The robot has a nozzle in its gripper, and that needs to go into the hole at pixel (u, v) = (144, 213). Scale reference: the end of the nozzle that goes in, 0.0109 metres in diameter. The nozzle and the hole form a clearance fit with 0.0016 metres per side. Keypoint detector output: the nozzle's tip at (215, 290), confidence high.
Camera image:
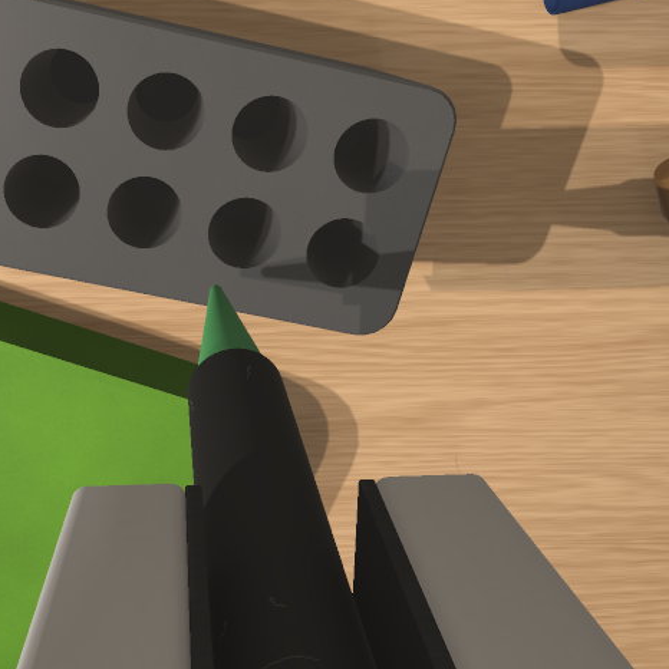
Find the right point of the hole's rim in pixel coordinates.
(182, 211)

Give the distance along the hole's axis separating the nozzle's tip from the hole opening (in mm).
9.1

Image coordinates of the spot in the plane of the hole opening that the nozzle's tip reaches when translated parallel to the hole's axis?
(212, 272)

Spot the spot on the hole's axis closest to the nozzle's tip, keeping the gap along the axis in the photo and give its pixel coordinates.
(142, 227)

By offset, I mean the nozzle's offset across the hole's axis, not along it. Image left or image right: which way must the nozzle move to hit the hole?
Image left

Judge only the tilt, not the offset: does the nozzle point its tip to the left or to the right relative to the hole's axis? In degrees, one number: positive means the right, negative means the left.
-1

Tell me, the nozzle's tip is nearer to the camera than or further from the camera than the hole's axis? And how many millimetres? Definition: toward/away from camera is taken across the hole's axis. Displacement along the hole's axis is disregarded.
12.7 mm further

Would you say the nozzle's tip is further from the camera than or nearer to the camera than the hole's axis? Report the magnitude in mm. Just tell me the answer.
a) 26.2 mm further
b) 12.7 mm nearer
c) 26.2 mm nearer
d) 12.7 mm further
d
